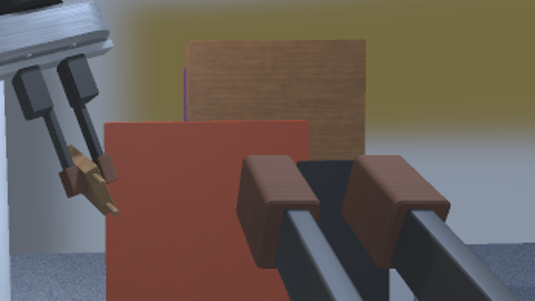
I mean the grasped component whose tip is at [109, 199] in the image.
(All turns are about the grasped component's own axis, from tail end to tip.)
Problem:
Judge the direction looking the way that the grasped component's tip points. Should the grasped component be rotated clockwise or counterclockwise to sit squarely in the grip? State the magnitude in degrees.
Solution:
14.6° counterclockwise

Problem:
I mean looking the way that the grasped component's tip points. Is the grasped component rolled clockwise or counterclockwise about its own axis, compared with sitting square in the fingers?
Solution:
Clockwise

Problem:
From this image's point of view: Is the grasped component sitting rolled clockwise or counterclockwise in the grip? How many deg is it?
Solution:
14.6° counterclockwise

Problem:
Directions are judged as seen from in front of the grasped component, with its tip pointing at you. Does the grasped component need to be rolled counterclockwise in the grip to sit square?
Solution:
No
